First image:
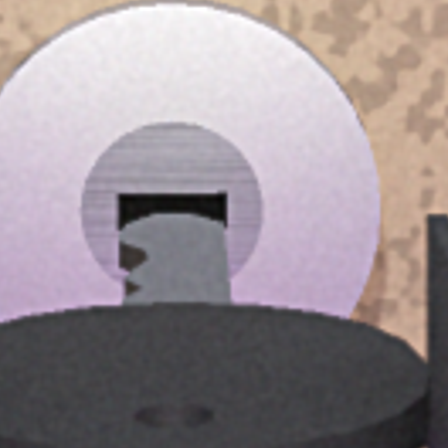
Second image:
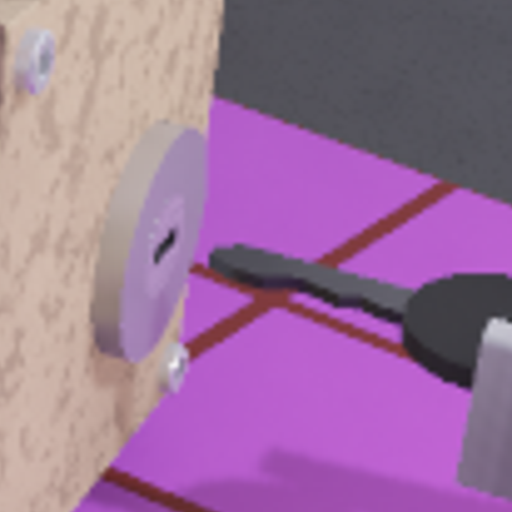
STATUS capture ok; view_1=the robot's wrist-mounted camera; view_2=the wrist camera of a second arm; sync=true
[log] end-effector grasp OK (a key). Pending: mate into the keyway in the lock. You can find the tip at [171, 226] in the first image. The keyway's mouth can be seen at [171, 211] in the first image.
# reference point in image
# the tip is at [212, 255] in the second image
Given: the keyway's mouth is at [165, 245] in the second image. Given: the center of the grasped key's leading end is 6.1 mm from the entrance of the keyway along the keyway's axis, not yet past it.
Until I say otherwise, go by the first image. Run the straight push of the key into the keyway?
Yes. It's lined up and straight, so slide it straight in.
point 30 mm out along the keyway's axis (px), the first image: [173, 325]
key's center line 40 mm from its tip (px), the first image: [174, 403]
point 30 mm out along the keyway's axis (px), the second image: [397, 308]
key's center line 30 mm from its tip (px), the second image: [446, 318]
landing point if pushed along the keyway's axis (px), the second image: [165, 243]
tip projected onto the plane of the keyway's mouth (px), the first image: [171, 206]
